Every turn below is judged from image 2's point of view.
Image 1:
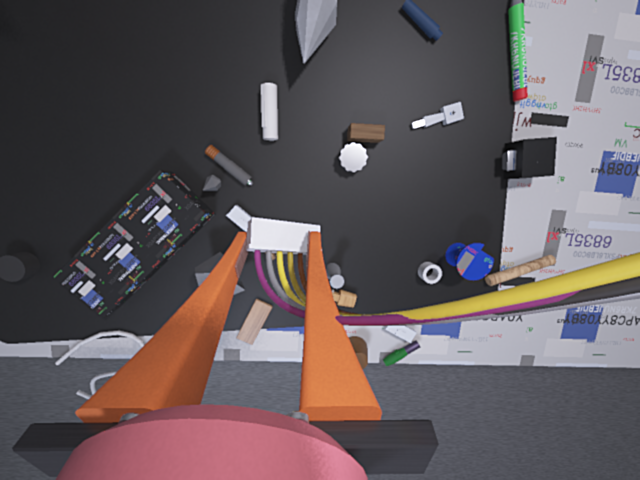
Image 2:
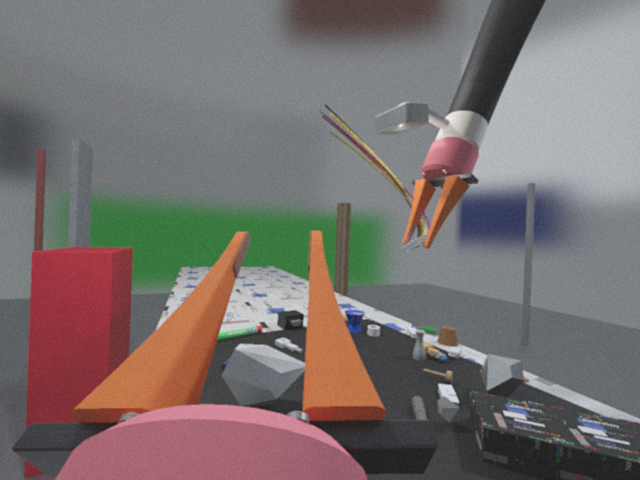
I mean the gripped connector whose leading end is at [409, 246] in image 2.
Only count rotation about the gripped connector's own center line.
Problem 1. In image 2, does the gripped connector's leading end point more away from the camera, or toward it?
toward
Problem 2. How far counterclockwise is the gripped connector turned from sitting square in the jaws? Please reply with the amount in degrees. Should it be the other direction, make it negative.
29
